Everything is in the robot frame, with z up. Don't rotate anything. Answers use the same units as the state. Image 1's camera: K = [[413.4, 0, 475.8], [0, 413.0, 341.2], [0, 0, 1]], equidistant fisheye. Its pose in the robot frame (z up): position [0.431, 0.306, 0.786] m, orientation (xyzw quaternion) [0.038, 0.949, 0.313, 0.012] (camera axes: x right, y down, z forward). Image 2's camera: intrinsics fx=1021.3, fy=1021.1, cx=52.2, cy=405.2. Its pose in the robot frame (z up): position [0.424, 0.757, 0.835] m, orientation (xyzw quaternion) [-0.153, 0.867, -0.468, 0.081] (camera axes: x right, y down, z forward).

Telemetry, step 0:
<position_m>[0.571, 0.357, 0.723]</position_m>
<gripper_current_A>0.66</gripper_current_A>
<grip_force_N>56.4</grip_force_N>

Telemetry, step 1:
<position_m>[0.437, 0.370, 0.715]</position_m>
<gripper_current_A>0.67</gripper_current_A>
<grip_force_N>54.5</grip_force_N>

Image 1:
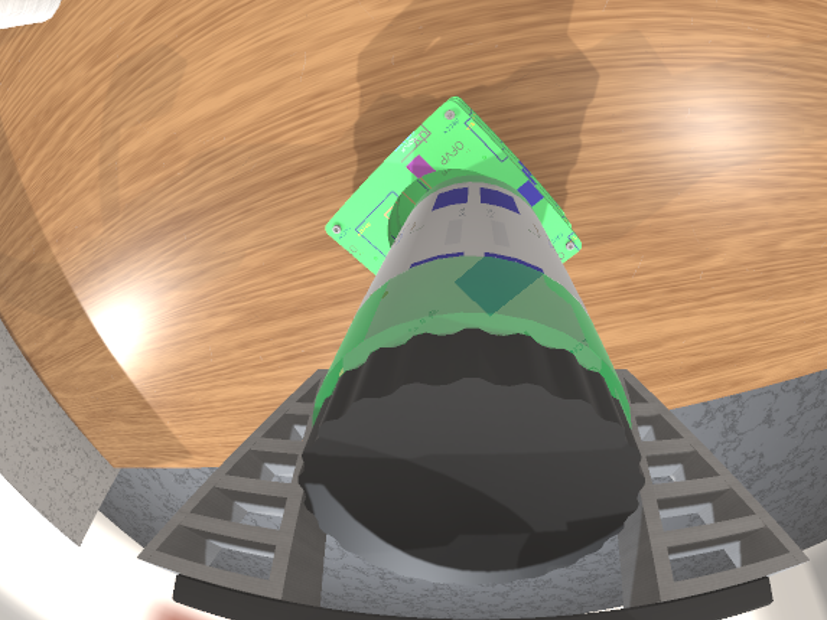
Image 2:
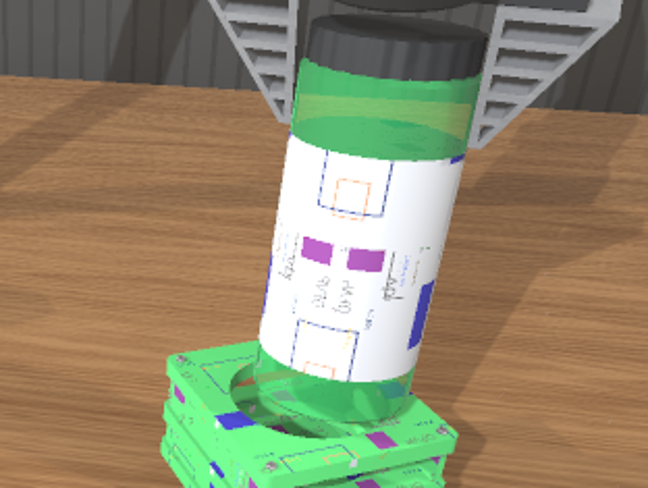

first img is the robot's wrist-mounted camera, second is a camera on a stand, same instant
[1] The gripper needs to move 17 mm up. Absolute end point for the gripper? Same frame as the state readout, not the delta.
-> [0.437, 0.370, 0.732]
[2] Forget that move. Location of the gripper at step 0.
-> [0.571, 0.357, 0.723]
